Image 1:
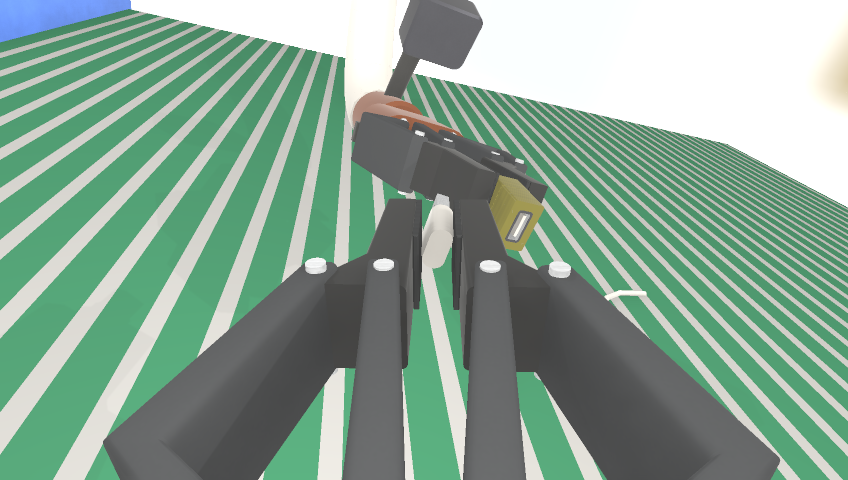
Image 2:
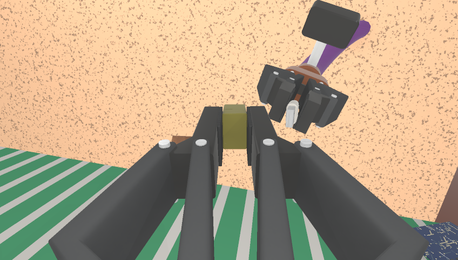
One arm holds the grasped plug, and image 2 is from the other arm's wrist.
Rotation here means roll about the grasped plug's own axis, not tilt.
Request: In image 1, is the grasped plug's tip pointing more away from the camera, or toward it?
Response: away
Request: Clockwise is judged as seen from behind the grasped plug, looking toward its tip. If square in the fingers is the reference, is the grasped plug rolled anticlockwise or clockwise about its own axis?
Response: clockwise
